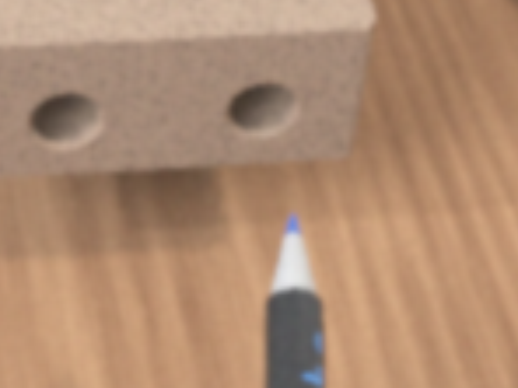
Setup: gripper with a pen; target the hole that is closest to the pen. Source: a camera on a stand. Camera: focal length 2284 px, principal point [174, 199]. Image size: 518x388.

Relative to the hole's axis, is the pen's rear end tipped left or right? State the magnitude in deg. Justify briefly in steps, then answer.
Leading end at [293, 217]
30 mm back along its center line: [294, 343]
If it were straight, that would be at [325, 345]
The difference has a component of 29.9 px left
At about 5.97 px/mm, that's 29.9 / 5.97 = 5.0 mm
Its rear end leans asin(5.0 / 30) = 10° that way, so its leading end points right
=> Left, 10°
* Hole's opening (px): [262, 111]
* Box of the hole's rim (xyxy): [229, 86, 295, 135]
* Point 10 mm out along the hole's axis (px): [272, 148]
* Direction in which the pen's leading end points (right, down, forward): [0.03, -0.70, 0.71]

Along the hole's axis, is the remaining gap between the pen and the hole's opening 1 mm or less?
No
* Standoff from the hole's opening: 29.6 mm
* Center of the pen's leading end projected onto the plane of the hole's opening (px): [263, 102]
